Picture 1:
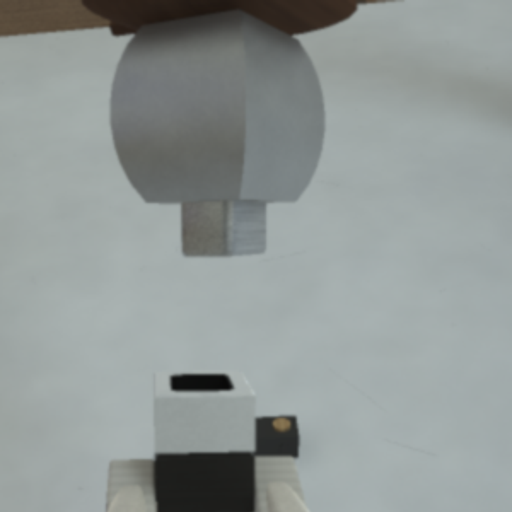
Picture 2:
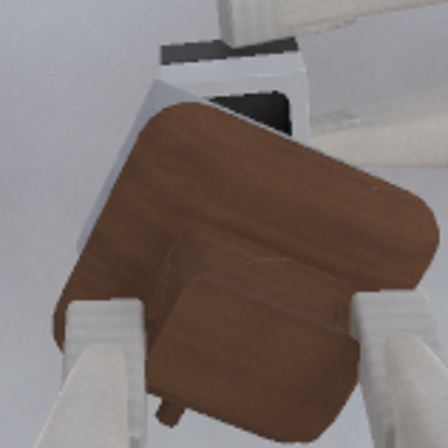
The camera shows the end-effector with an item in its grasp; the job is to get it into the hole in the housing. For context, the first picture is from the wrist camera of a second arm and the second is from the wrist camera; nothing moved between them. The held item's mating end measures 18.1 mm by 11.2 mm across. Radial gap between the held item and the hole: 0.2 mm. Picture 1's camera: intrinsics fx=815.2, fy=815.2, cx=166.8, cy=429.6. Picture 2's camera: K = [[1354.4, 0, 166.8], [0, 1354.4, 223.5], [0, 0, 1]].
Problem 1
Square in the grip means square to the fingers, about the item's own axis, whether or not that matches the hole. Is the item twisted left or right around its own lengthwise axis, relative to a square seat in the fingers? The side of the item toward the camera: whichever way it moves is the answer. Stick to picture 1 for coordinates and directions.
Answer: Left

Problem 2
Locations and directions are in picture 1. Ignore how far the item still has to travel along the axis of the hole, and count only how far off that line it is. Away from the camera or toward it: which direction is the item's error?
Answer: Away from the camera.

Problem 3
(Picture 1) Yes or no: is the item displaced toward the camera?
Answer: No

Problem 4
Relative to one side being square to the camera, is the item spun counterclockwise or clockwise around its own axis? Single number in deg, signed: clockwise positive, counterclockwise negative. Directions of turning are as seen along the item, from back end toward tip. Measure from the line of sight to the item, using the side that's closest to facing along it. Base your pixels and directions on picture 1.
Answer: 26

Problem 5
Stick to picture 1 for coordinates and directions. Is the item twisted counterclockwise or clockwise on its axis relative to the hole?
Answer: Clockwise
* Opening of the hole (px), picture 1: (200, 382)
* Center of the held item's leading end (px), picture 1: (225, 254)
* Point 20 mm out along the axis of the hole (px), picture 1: (199, 279)
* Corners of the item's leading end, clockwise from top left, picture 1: (179, 256), (219, 253), (267, 253), (230, 256)
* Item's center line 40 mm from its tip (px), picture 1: (223, 30)
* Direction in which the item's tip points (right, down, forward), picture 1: [0.02, 0.97, 0.24]
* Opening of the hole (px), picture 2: (237, 127)
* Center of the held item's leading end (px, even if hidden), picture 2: (224, 153)
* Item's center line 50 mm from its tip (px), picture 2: (245, 303)
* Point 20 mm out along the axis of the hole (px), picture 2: (245, 170)
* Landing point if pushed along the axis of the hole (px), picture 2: (217, 102)
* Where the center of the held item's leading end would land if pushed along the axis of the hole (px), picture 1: (225, 378)

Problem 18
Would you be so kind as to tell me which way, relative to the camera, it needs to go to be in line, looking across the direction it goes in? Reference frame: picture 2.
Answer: Away from the camera
